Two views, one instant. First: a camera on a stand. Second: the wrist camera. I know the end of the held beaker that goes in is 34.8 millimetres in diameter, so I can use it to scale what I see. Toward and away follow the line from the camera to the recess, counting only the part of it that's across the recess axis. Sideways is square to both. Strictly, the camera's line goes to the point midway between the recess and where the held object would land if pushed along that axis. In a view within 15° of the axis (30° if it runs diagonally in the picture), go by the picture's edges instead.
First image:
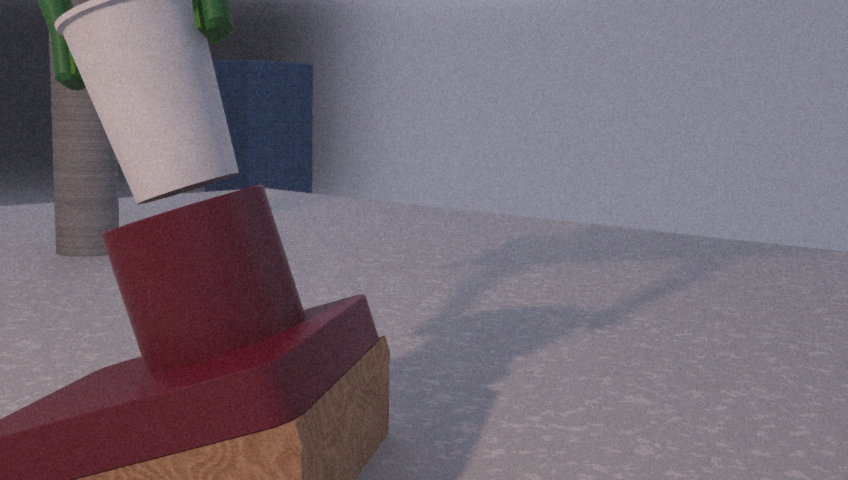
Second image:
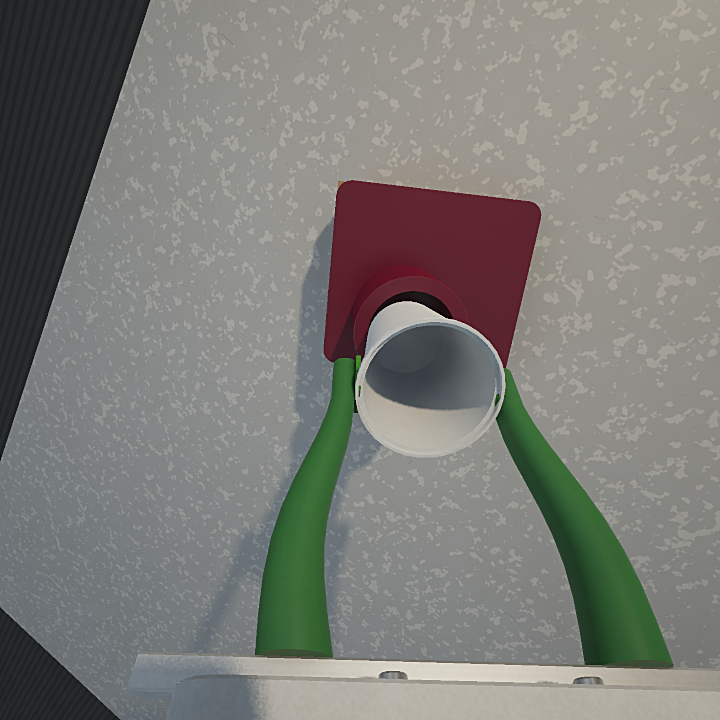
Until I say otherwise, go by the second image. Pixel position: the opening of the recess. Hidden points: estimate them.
[411, 334]
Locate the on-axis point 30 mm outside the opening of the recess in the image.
[421, 354]
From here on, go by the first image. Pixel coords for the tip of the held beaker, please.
[188, 188]
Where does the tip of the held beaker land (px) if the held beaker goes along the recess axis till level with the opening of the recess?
[194, 205]
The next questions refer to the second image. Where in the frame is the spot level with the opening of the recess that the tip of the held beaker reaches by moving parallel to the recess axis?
[403, 335]
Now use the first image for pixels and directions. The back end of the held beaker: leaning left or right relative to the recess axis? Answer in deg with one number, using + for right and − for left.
0
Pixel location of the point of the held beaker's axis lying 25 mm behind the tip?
[164, 116]
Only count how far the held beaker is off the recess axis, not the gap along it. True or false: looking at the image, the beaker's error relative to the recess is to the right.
True
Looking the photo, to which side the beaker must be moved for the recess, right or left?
Left
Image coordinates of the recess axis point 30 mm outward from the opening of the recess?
[155, 122]
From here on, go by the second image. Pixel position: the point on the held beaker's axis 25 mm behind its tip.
[413, 355]
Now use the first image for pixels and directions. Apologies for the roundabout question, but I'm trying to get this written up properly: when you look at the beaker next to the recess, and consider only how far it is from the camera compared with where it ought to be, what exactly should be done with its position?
Move it farther from the camera
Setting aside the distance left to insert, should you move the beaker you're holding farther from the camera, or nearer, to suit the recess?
Farther
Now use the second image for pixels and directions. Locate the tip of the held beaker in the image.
[405, 338]
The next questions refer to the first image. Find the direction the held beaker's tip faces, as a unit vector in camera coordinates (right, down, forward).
[0.30, 0.95, 0.07]
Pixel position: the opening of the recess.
[183, 209]
